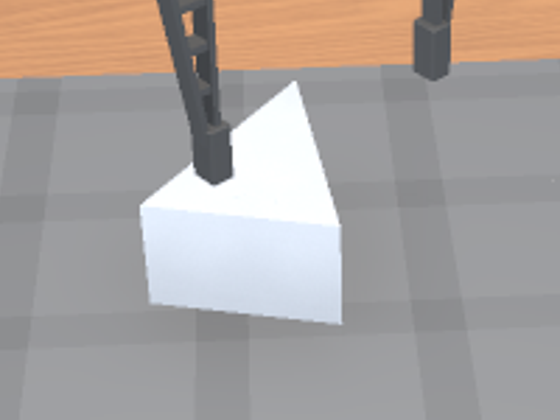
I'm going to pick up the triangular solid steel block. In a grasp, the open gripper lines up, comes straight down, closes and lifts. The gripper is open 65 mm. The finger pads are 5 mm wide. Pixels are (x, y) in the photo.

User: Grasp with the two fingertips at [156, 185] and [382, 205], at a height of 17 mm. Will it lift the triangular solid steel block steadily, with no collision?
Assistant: Yes
